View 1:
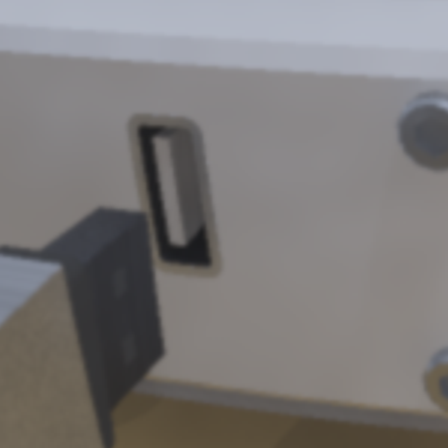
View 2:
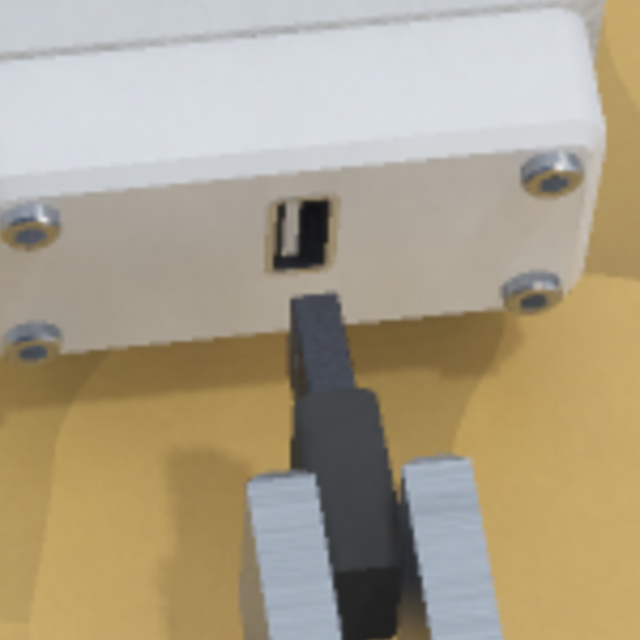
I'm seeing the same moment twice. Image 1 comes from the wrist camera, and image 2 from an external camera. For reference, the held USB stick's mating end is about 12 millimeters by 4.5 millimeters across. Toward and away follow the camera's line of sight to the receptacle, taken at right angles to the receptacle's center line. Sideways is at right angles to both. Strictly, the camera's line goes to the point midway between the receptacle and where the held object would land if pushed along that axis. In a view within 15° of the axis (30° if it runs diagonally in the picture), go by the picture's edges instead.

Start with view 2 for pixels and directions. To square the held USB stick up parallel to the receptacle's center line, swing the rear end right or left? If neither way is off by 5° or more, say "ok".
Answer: ok
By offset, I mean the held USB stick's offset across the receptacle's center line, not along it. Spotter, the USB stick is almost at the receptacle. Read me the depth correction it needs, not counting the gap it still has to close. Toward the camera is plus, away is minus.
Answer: +3 mm
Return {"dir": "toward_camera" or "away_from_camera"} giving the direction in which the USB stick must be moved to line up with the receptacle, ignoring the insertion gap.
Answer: {"dir": "toward_camera"}
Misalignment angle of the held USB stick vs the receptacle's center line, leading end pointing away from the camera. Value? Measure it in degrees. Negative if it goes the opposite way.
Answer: 6
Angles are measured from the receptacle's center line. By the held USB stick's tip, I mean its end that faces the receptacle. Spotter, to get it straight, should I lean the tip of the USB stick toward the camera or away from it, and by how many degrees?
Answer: Toward the camera, 6°
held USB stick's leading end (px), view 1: (132, 281)
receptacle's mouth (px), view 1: (174, 197)
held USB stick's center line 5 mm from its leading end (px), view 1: (102, 307)
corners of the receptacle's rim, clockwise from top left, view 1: (136, 123), (191, 128), (213, 268), (159, 262)
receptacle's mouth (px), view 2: (301, 235)
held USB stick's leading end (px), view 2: (312, 330)
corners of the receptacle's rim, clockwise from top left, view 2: (277, 203), (331, 198), (325, 266), (272, 271)
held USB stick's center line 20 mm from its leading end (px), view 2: (344, 504)
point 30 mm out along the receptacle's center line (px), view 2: (346, 513)
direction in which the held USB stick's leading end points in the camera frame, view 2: [-0.14, -0.82, 0.55]
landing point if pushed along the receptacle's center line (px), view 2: (299, 251)
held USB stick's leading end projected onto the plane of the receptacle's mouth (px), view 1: (179, 229)
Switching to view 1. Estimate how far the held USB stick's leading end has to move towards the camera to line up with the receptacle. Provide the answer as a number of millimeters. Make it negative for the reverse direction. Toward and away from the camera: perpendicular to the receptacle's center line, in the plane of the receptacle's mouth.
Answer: 2
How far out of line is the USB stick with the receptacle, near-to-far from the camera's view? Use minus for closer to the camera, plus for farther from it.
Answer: +2 mm
